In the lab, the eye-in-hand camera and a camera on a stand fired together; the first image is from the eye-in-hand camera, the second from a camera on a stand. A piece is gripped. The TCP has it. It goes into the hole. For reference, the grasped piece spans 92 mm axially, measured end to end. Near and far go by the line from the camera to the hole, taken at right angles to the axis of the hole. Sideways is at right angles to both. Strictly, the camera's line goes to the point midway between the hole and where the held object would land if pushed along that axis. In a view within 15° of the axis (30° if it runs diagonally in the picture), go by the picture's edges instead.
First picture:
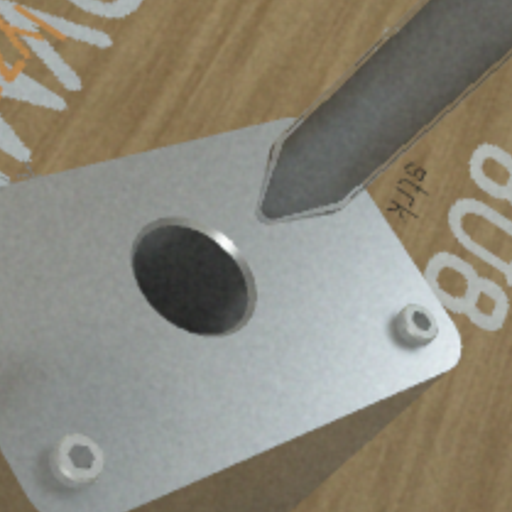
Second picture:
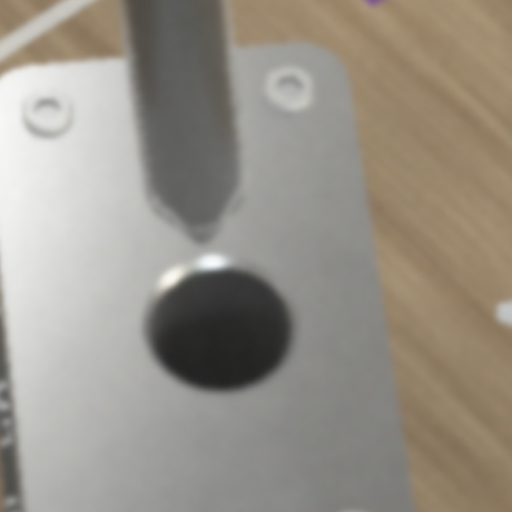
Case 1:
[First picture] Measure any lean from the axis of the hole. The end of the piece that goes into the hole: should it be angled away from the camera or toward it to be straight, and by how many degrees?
Toward the camera, 3.0°
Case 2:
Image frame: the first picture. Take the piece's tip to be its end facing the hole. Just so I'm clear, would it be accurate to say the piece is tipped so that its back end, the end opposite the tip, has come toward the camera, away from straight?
Yes
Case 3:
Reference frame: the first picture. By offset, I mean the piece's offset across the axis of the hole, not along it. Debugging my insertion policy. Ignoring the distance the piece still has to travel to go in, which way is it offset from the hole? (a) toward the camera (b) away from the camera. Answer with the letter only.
a
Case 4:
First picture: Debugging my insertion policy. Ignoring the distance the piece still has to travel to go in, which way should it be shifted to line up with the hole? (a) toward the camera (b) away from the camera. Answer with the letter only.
b
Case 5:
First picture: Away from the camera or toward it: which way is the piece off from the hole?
toward
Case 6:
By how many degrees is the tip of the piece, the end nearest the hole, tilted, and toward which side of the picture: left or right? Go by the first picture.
3.2° to the left
